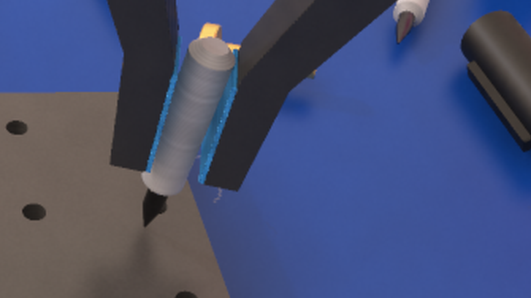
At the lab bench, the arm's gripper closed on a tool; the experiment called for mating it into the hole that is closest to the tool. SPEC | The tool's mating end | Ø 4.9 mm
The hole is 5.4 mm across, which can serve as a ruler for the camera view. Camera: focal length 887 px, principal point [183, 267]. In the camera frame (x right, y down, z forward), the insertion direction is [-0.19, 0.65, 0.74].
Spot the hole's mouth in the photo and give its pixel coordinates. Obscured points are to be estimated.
[156, 205]
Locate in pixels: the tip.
[144, 226]
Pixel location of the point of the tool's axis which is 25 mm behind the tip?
[175, 147]
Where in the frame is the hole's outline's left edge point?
[145, 203]
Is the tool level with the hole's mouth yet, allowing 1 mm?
Yes
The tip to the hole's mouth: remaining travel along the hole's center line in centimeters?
0.02 cm
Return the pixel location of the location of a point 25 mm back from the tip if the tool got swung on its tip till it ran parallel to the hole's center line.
[163, 144]
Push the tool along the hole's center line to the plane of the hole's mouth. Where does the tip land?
[144, 226]
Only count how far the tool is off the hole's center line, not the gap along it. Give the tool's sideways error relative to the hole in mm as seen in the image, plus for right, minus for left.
-1.6 mm
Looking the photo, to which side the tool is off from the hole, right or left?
Left
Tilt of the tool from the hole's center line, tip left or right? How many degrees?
6° left
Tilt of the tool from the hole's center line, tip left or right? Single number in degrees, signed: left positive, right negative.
+6
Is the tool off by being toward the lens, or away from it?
Toward the lens, 7.6 mm.
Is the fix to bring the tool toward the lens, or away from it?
Away from the lens, 7.6 mm.
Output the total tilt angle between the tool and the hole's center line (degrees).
6
